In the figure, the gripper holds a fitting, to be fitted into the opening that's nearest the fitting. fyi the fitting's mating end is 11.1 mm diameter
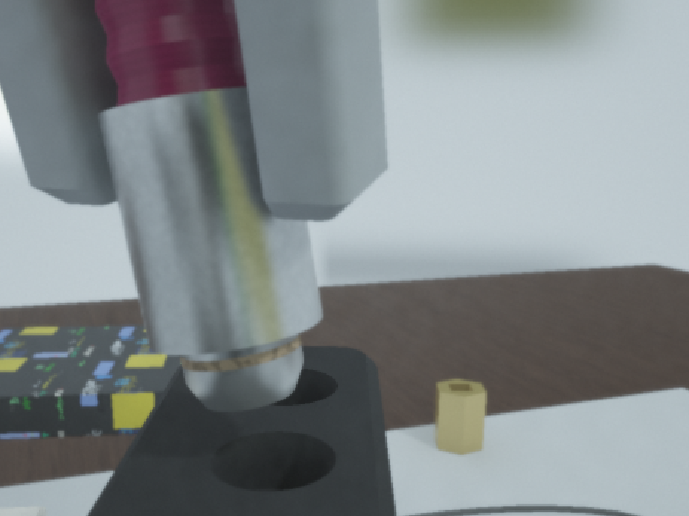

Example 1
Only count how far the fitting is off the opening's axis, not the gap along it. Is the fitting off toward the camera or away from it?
away

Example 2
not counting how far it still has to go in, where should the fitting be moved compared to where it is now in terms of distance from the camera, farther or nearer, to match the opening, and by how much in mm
nearer, 2.0 mm

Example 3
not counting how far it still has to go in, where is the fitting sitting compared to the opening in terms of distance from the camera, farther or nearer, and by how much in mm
farther, 2.0 mm

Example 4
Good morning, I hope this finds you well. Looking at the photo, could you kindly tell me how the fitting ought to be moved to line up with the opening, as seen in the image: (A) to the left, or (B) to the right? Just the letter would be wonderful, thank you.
B

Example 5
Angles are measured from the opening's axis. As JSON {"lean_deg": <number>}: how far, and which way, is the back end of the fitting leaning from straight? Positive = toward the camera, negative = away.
{"lean_deg": -5}

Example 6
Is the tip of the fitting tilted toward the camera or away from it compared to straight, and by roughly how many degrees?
Toward the camera, 5°

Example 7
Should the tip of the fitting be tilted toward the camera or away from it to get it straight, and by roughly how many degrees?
Away from the camera, 5°

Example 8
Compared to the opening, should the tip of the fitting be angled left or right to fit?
Left.
